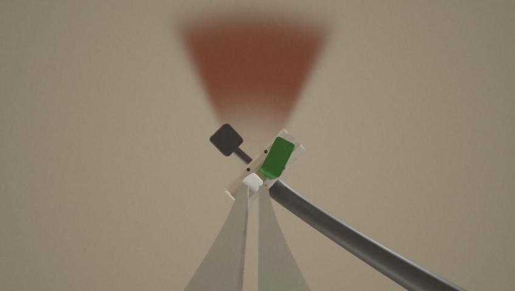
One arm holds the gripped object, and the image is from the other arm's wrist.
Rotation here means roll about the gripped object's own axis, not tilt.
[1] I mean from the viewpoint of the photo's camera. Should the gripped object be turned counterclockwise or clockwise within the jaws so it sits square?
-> Clockwise

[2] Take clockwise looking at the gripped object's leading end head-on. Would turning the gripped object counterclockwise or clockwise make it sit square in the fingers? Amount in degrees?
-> Clockwise, 17°

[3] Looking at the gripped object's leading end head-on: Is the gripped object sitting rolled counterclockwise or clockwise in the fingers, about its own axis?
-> Counterclockwise
